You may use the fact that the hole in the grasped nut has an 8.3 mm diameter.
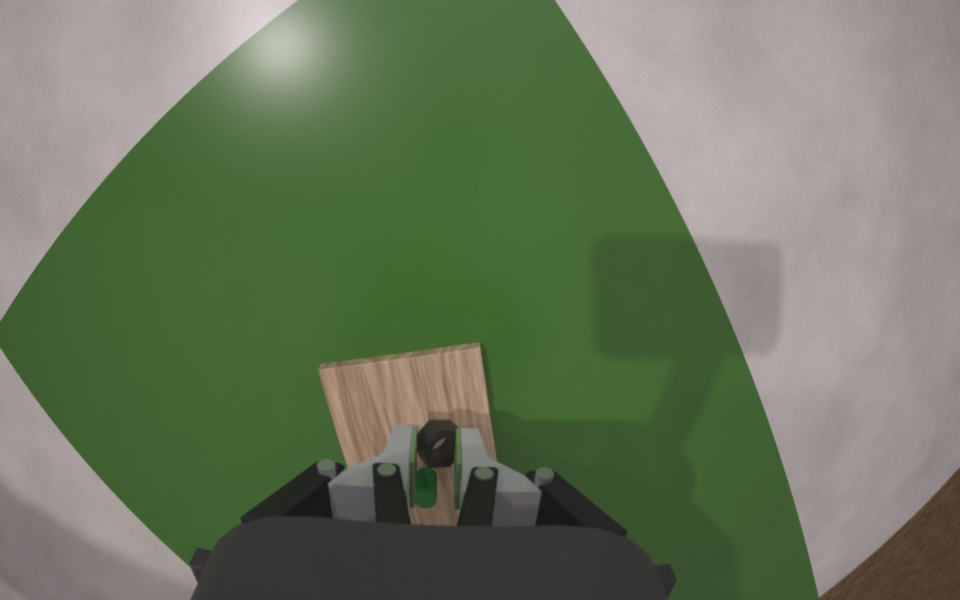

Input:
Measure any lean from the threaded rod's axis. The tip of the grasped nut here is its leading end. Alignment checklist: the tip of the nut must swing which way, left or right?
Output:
right
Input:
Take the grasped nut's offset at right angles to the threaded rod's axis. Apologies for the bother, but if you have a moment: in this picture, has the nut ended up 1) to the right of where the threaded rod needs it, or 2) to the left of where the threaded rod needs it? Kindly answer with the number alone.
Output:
1
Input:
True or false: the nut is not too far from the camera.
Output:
True
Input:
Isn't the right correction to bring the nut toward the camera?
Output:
No
